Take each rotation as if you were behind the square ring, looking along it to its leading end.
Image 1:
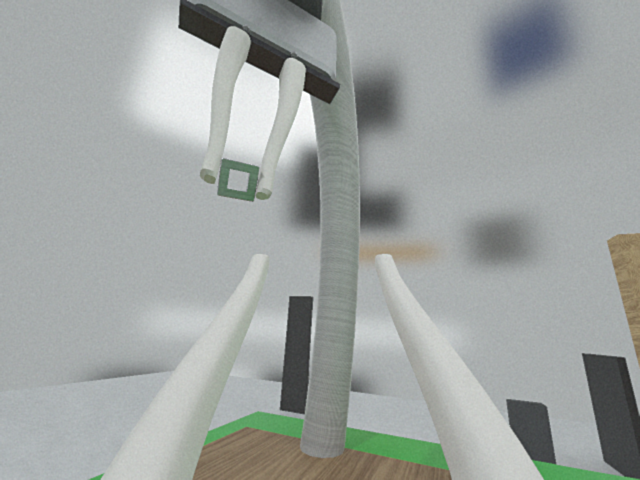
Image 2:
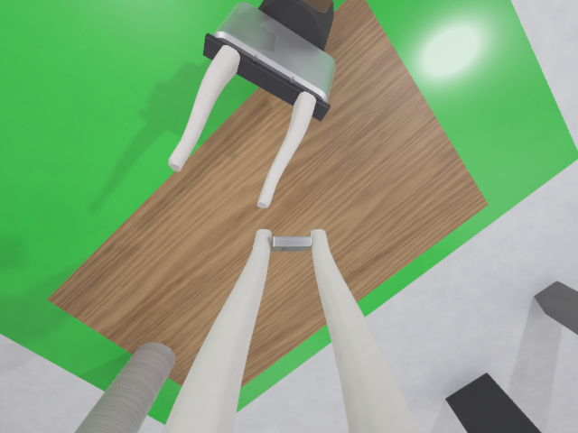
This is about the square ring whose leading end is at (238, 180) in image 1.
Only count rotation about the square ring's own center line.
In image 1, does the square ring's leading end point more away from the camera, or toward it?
Toward
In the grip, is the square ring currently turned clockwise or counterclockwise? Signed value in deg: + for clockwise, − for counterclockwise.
7
